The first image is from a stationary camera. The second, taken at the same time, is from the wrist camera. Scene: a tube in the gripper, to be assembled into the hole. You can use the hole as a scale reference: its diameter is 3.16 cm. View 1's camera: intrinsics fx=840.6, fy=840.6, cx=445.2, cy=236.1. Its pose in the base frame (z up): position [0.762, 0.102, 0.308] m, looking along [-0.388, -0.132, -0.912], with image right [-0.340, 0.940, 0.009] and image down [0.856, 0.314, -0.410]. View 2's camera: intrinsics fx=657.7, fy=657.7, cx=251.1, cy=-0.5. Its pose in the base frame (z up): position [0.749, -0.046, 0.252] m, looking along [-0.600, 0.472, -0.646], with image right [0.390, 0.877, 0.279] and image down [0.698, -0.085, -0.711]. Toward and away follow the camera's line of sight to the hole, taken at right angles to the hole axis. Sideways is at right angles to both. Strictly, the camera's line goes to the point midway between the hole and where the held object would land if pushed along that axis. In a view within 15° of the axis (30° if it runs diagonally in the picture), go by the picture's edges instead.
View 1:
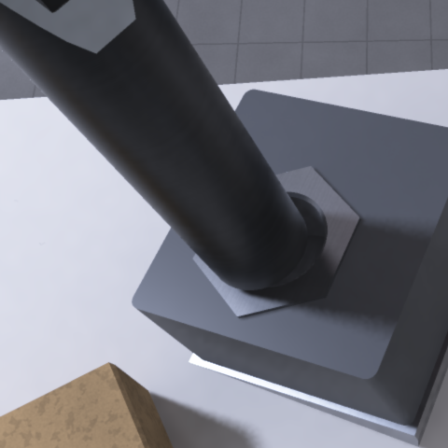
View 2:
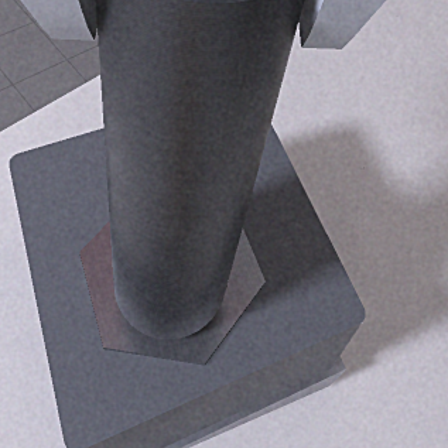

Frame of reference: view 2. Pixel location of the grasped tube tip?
[170, 279]
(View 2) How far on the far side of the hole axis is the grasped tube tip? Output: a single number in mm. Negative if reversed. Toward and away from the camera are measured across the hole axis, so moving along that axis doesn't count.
-5.2
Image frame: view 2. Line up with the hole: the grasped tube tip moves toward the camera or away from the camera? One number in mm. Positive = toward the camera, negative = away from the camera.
-5.2
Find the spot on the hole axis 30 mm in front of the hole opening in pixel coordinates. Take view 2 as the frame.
[172, 222]
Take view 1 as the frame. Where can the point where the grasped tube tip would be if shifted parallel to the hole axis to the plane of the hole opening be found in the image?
[263, 249]
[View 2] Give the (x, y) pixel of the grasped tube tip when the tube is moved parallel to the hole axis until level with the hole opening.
[170, 284]
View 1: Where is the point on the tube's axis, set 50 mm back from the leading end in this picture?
[189, 156]
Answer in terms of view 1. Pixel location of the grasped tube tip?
[258, 243]
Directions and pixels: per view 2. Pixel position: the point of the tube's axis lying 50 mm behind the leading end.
[179, 196]
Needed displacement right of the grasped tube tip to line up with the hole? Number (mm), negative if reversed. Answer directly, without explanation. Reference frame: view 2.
0.3
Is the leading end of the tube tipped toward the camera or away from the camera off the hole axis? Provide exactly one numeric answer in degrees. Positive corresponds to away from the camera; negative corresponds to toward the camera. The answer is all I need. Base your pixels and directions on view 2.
0
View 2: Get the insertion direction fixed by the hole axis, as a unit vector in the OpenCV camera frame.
[-0.09, 0.68, 0.73]
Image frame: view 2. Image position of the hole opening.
[172, 266]
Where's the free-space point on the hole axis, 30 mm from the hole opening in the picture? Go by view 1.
[237, 188]
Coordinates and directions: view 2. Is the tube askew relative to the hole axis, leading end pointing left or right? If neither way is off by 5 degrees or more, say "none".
none
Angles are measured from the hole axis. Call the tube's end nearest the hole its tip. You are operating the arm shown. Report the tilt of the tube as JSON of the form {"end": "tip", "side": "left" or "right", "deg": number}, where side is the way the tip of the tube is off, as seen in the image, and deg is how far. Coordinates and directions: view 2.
{"end": "tip", "side": "left", "deg": 2}
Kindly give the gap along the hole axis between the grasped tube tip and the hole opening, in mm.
4.4 mm
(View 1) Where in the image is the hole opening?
[275, 238]
